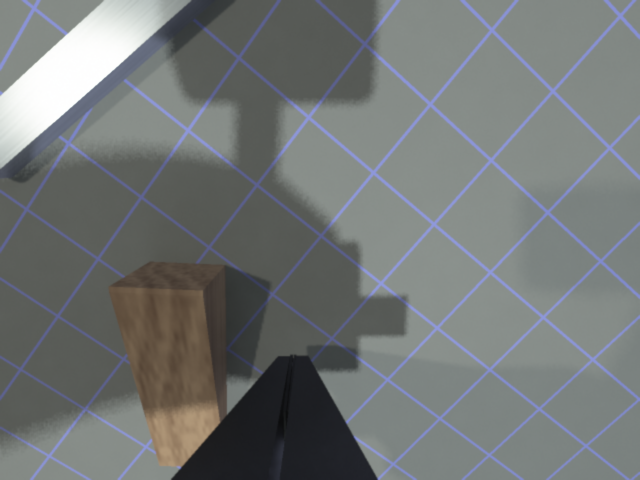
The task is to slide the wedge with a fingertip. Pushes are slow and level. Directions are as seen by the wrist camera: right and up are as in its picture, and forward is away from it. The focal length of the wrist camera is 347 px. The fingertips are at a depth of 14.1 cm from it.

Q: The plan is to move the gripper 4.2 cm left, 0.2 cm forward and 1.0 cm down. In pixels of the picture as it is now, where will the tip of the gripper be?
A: (192, 390)

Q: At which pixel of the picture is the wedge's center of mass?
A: (181, 354)

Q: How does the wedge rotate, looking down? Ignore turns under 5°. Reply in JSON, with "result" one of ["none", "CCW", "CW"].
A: {"result": "CW"}
